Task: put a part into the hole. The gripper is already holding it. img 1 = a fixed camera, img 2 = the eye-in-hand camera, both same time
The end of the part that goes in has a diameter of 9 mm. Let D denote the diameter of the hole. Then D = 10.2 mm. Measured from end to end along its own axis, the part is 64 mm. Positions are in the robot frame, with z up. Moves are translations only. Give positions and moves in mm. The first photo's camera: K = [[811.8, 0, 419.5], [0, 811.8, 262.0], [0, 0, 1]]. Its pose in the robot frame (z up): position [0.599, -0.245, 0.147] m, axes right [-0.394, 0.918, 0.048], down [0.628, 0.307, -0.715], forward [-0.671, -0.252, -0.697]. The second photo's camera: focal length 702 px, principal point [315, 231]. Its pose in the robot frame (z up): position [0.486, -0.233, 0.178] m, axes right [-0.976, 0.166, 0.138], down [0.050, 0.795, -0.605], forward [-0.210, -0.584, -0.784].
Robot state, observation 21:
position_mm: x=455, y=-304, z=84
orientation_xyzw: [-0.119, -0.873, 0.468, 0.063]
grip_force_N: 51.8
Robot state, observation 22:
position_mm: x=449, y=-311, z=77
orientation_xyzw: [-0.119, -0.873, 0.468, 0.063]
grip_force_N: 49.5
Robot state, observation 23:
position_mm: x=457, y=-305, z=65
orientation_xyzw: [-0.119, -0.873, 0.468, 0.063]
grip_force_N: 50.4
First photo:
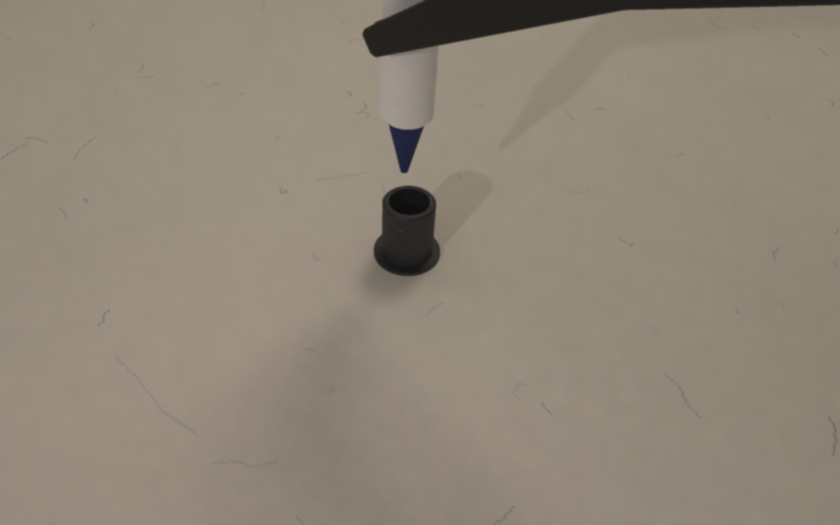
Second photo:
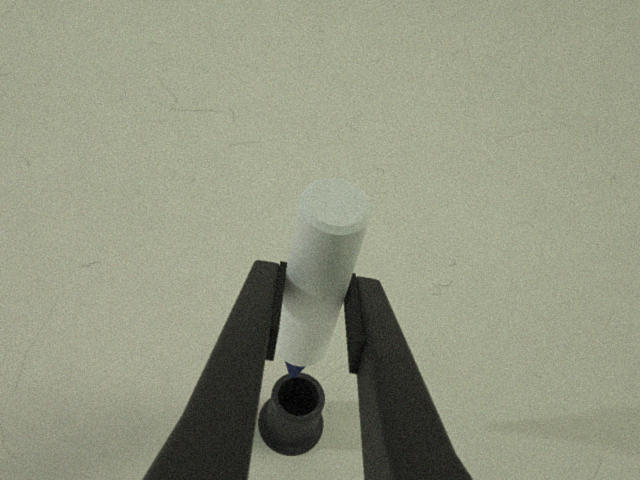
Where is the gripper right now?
x=457, y=-305, z=65

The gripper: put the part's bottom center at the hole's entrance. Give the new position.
x=454, y=-304, z=54

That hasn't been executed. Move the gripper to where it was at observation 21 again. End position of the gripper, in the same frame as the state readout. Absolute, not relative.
x=455, y=-304, z=84

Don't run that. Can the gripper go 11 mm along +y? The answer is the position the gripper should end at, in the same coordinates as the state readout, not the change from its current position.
x=457, y=-294, z=65

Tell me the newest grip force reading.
50.4 N
